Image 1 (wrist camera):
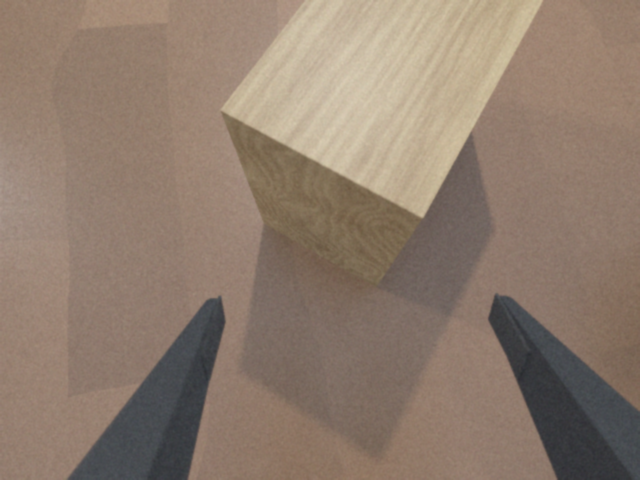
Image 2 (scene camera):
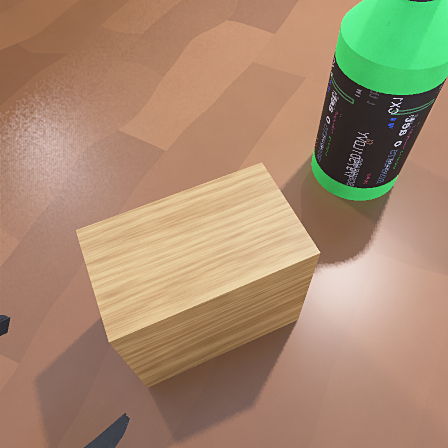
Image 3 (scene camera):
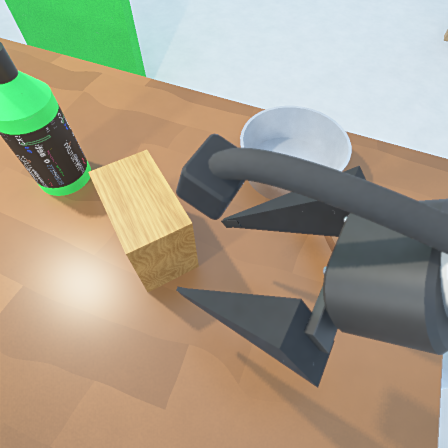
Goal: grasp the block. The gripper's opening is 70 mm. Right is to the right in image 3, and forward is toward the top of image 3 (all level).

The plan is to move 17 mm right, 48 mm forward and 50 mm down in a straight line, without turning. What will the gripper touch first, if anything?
Nothing
